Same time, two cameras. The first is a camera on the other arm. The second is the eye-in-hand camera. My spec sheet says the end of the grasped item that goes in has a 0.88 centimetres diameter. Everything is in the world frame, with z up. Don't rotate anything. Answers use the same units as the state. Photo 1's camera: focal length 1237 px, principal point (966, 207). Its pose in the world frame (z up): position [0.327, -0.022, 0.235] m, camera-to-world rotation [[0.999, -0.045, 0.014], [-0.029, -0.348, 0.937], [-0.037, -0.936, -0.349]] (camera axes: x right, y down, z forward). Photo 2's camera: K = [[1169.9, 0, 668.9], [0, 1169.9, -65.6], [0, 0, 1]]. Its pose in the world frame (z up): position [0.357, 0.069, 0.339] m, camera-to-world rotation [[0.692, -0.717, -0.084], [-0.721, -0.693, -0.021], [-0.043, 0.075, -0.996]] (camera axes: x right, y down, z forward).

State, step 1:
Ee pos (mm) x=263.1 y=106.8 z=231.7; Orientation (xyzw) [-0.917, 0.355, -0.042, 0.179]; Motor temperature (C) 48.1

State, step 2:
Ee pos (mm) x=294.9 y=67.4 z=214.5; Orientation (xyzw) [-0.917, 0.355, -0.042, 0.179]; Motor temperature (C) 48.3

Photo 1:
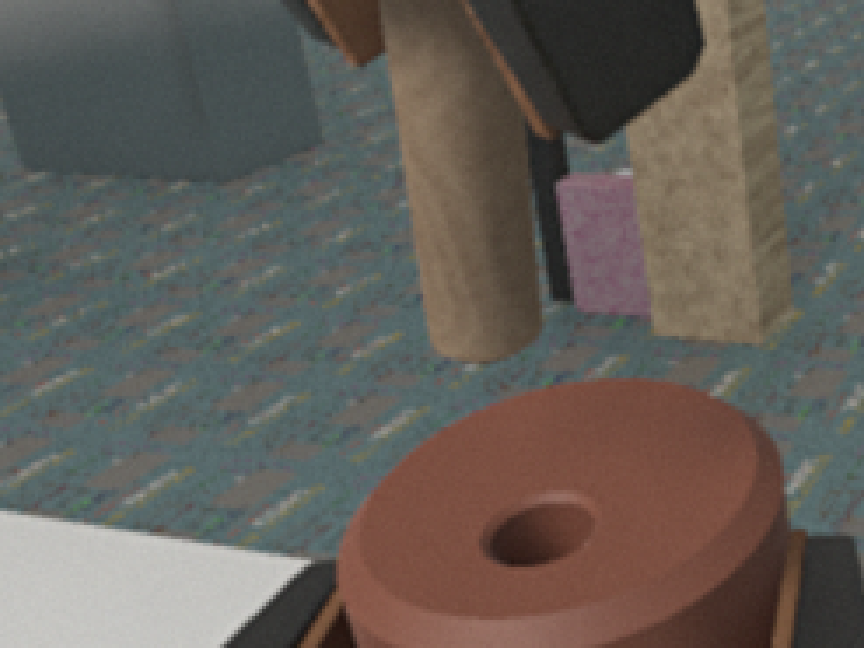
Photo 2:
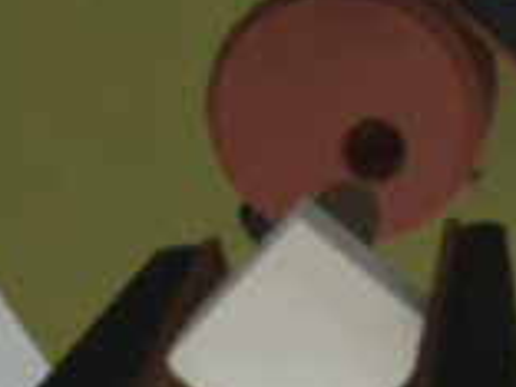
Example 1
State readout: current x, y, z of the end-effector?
x=294.9 y=67.4 z=214.5
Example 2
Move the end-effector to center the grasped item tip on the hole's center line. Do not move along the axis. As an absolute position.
x=294.7 y=69.6 z=214.7
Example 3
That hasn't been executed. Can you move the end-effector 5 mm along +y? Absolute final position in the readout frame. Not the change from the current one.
x=294.9 y=72.4 z=214.5
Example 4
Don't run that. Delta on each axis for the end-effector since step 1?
x=31.8 y=-39.4 z=-17.2
